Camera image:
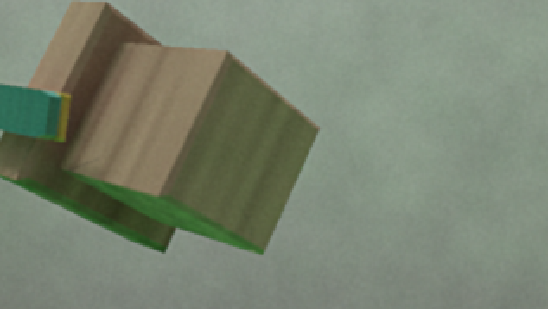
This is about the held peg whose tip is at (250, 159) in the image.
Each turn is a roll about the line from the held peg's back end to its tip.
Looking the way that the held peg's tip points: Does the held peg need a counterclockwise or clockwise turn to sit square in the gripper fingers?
clockwise
